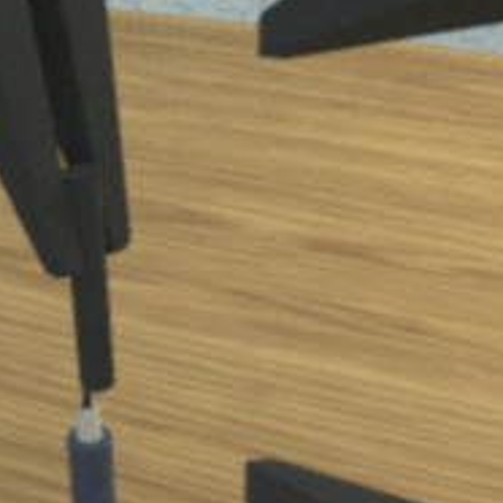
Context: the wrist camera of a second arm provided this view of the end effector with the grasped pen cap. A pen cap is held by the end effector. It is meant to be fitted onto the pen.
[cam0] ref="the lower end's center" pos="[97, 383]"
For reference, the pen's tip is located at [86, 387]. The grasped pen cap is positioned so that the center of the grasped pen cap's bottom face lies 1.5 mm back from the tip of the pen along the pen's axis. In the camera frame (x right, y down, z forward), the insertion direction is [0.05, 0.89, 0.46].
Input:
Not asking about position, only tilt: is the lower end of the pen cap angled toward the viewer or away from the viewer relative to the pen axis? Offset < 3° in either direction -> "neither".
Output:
neither
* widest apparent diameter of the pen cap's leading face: 36 px
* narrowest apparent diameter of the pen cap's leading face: 19 px
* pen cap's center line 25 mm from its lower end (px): [90, 295]
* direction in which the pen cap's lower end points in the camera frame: [0.07, 0.90, 0.43]
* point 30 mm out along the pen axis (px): [79, 283]
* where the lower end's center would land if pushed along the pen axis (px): [97, 388]
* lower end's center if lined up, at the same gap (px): [85, 382]
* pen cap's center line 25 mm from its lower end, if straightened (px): [92, 297]
